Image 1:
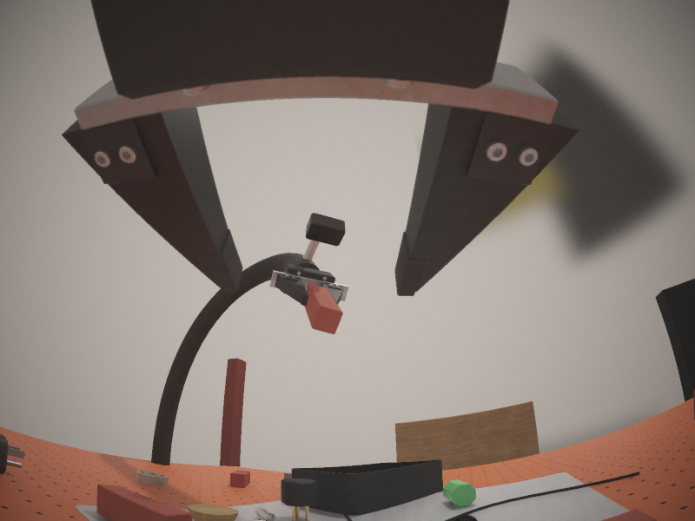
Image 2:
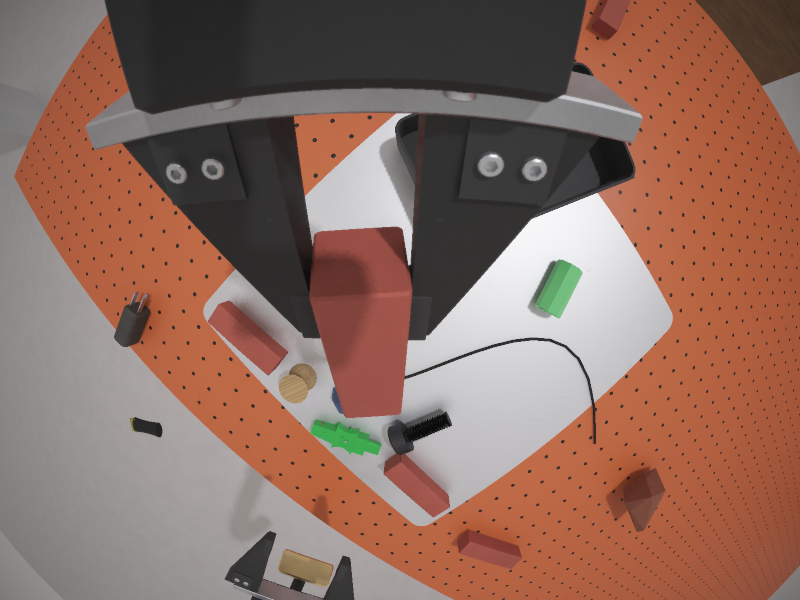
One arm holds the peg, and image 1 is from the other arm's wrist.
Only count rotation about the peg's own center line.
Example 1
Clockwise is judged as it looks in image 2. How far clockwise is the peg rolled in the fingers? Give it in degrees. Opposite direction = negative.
-6
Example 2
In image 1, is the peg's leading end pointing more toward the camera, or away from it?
toward
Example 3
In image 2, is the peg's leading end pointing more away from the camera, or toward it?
away
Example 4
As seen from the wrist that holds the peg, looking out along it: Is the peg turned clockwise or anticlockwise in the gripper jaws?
anticlockwise
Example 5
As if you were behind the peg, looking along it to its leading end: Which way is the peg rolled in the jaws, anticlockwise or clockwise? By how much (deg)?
anticlockwise, 6°
